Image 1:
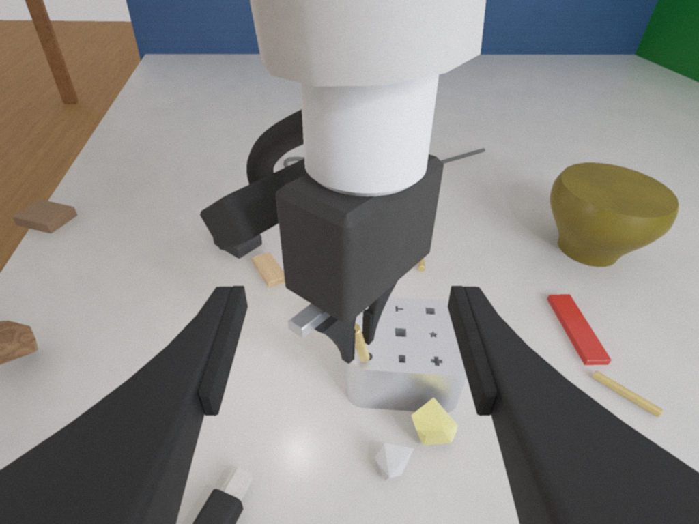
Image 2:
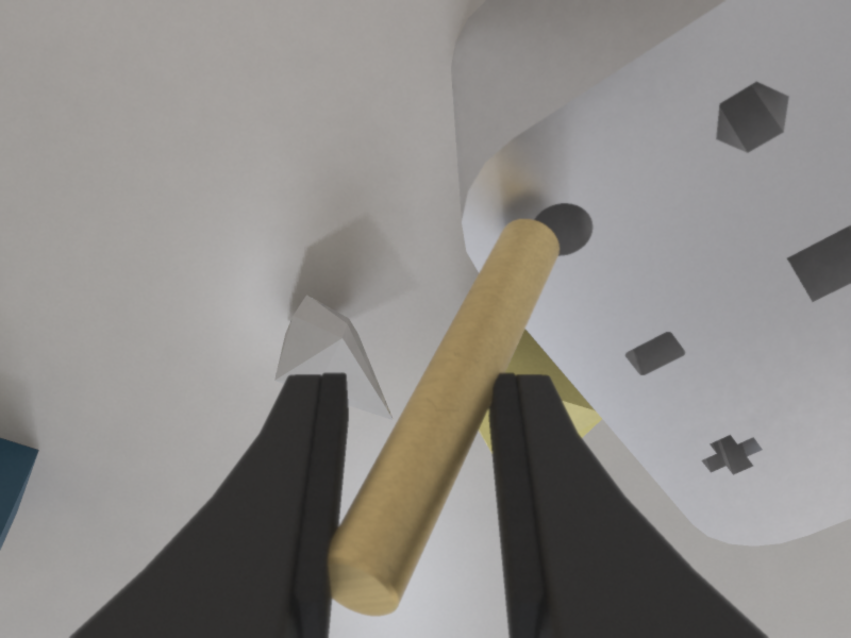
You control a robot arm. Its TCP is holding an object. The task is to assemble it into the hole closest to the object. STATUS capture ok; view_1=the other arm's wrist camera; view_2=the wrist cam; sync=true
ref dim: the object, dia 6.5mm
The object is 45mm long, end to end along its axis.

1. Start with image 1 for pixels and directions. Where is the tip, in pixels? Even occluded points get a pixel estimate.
[364, 357]

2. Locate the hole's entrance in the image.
[367, 356]

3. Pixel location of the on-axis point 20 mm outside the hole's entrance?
[369, 335]

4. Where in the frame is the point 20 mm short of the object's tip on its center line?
[360, 345]

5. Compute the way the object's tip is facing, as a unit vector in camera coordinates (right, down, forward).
[0.15, 0.52, 0.84]

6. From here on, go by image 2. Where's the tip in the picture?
[530, 243]

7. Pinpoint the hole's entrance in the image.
[561, 230]

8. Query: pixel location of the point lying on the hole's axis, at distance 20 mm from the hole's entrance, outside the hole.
[588, 348]

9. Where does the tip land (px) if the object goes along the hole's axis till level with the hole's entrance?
[528, 230]

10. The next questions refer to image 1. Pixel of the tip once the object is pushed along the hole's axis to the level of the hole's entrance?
[364, 360]

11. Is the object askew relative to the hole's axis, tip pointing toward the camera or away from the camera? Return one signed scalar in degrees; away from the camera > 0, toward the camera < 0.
19.6

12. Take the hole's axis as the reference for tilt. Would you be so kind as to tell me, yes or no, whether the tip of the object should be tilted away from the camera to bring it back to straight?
No

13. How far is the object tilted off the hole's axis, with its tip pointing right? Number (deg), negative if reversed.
8.9

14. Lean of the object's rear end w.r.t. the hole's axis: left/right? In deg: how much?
8.9° left

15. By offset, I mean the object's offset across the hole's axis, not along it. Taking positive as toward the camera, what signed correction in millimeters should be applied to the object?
-3.1 mm

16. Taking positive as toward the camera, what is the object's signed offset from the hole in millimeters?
+3.1 mm

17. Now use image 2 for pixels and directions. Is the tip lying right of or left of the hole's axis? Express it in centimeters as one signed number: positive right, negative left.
-0.35

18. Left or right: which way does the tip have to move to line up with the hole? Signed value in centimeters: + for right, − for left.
0.35
